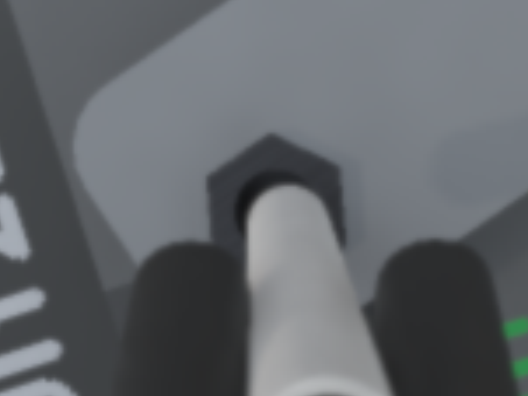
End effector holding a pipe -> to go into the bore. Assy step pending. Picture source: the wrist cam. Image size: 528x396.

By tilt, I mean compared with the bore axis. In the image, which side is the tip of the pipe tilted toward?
Left

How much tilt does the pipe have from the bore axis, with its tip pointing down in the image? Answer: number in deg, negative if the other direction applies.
0.2

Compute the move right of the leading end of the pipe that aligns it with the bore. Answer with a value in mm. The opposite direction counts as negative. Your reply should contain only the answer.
-2

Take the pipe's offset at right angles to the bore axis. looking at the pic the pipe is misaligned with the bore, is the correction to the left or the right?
to the left

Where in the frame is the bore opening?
[276, 211]

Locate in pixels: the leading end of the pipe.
[288, 226]

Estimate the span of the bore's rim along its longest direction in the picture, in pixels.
85

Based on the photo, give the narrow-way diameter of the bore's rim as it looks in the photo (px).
83

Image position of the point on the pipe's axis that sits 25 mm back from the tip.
[295, 266]

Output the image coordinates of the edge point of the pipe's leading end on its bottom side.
[288, 266]

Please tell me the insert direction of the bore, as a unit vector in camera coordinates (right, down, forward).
[0.02, 0.03, 1.00]

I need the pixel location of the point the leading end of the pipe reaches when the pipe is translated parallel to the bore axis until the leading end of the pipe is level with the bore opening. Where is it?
[289, 211]

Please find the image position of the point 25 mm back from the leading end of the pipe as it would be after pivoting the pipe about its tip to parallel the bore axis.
[285, 266]

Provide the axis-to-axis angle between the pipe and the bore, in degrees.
2.6
